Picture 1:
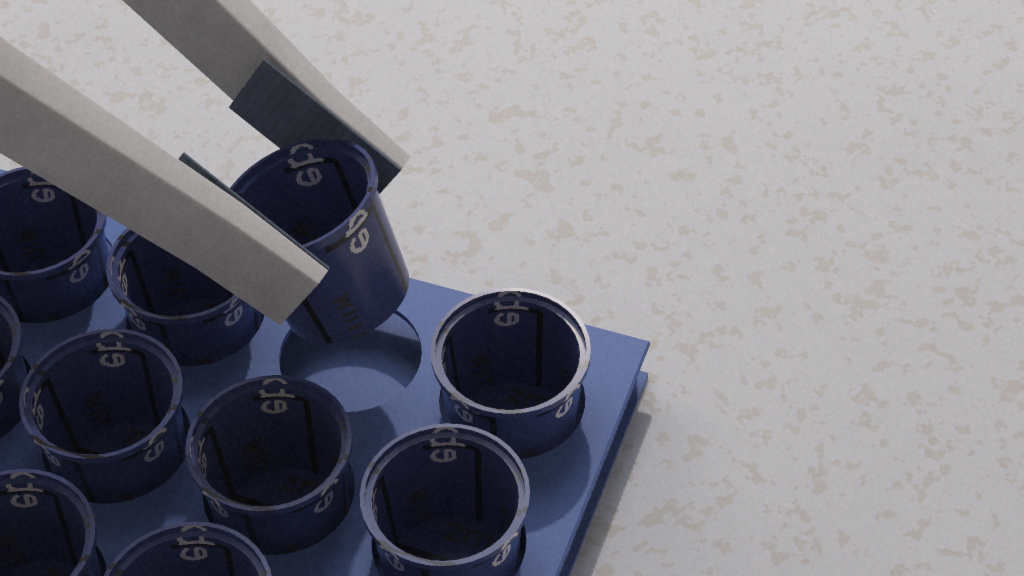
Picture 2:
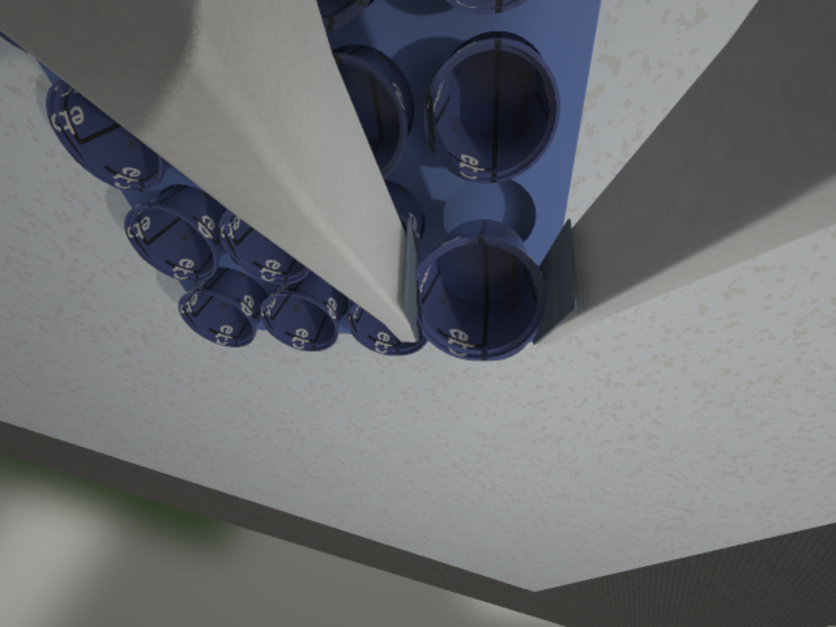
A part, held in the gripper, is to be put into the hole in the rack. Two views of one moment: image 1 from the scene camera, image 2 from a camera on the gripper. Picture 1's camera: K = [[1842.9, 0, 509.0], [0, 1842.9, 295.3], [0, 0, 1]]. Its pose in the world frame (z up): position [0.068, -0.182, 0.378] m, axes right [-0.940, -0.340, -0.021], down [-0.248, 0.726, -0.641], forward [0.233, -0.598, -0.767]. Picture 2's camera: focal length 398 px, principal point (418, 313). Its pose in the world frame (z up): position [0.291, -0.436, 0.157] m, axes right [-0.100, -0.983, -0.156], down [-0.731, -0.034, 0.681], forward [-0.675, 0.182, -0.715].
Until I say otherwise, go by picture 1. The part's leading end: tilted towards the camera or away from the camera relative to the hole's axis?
Towards
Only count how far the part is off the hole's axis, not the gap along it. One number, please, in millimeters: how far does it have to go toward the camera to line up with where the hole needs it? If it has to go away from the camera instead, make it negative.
-3 mm
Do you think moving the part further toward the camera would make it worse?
Yes
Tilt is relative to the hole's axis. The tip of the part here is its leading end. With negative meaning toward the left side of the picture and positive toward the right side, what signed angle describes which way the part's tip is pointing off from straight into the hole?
+14.6°
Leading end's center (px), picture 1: (347, 294)
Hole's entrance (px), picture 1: (350, 354)
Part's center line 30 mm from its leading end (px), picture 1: (301, 204)
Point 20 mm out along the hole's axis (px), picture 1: (343, 303)
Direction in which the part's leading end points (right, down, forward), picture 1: [0.29, 0.68, 0.67]
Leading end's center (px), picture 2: (481, 263)
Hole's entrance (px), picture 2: (488, 219)
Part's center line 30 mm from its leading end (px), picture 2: (477, 298)
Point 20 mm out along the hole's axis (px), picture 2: (487, 248)
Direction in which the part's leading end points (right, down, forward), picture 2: [0.18, -0.44, 0.88]
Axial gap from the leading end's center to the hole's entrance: 2.6 cm
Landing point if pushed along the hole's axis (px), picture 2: (484, 224)
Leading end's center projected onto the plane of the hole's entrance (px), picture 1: (356, 361)
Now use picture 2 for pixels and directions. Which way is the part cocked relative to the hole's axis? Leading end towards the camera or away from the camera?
Away
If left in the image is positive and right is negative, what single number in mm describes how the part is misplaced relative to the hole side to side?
+2 mm
